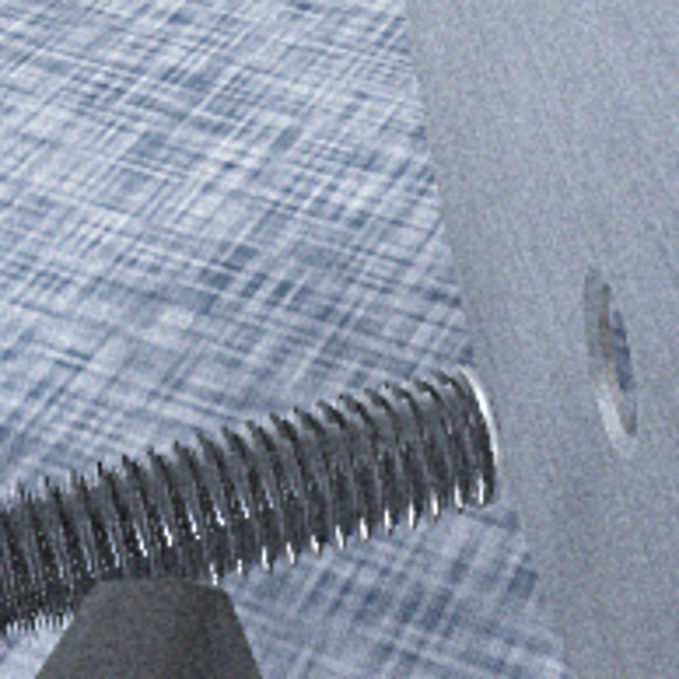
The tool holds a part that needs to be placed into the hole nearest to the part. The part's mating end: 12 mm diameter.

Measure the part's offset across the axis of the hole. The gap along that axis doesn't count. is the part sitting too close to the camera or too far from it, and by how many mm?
too far from the camera, 3.6 mm
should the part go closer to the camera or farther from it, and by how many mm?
closer to the camera, 3.6 mm
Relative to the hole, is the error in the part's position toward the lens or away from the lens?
Away from the lens
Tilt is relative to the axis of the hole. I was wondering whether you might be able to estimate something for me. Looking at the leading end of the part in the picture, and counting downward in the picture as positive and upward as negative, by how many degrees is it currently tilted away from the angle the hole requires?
-4.6°
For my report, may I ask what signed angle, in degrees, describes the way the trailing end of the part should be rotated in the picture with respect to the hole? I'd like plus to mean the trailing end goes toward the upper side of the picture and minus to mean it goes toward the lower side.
+4.6°
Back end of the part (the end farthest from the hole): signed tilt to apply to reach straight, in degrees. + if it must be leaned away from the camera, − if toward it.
8.2°
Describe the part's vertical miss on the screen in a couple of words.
Too far down
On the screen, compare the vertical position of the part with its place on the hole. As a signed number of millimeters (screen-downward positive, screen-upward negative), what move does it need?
-3.6 mm
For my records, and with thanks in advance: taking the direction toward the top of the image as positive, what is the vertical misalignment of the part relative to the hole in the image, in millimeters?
-3.6 mm
